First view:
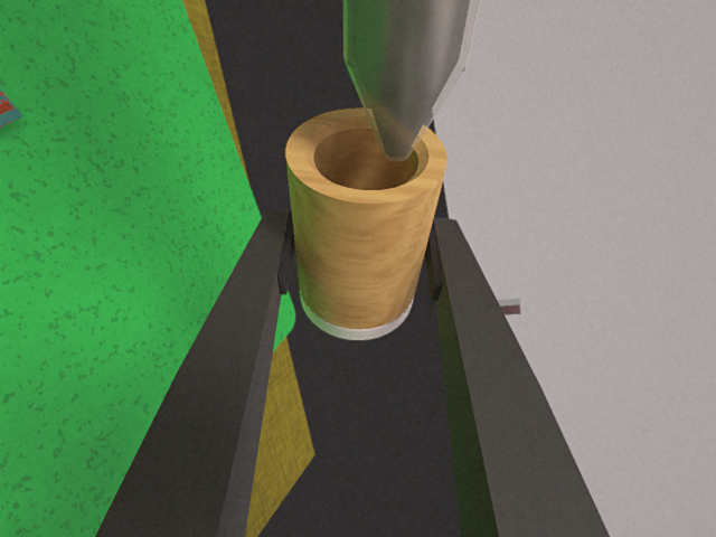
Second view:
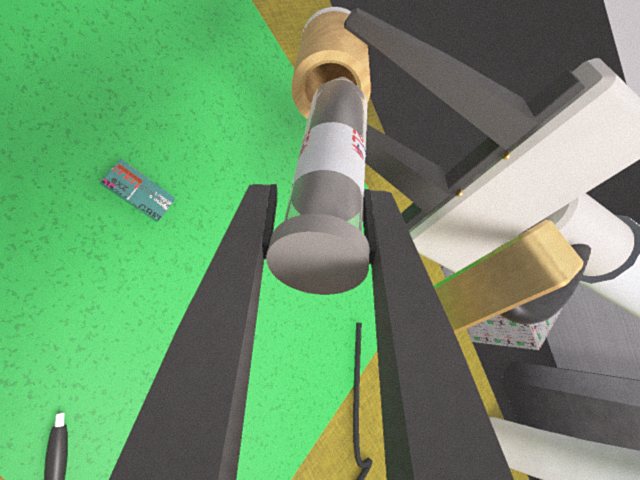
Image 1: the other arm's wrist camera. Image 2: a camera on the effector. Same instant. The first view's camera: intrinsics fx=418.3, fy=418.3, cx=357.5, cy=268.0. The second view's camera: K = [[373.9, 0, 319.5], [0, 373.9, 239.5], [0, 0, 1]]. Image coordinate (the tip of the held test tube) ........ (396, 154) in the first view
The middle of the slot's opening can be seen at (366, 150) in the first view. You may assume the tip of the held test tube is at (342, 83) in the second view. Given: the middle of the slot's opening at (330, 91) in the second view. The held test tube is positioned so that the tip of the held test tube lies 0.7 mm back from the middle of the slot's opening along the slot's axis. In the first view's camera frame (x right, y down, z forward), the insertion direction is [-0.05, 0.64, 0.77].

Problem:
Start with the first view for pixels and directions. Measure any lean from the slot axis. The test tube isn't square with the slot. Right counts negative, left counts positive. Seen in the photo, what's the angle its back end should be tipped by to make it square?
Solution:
-2°

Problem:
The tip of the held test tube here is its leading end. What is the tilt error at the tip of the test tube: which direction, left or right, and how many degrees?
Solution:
Right, 2°

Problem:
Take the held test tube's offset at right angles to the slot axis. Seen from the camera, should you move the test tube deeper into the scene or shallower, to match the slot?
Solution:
Deeper

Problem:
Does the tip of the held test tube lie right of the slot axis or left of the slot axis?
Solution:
right

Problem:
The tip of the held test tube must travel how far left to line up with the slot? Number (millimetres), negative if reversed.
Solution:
6.7

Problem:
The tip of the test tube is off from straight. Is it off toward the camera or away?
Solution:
toward

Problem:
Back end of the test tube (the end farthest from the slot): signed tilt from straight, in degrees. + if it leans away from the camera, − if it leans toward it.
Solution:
2°
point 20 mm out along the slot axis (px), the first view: (373, 60)
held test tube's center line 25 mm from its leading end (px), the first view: (407, 32)
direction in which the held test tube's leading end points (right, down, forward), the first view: [-0.02, 0.67, 0.74]
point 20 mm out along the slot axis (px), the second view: (329, 114)
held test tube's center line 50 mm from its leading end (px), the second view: (333, 148)
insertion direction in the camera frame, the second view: [0.05, -0.75, 0.66]
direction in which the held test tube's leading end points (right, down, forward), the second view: [0.11, -0.75, 0.65]
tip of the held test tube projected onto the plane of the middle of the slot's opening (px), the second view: (342, 82)
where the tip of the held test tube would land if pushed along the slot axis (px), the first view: (395, 157)
